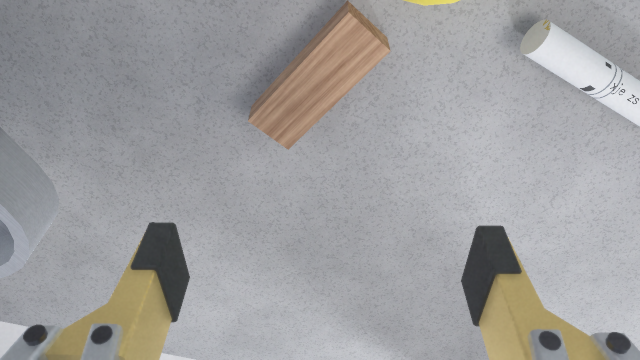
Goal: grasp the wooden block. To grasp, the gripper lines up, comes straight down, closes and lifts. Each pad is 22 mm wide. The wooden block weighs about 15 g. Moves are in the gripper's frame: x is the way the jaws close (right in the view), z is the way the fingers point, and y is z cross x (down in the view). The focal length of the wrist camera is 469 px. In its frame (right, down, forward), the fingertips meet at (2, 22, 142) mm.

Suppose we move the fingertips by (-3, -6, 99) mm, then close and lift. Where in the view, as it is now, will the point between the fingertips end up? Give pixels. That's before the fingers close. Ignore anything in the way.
(319, 84)

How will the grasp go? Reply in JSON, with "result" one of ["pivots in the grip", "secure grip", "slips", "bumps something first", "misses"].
{"result": "secure grip"}

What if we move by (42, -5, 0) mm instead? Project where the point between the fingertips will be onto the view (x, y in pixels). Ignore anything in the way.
(467, 243)

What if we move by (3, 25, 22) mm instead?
(332, 255)

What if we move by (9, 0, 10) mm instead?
(353, 230)

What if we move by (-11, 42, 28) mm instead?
(298, 272)
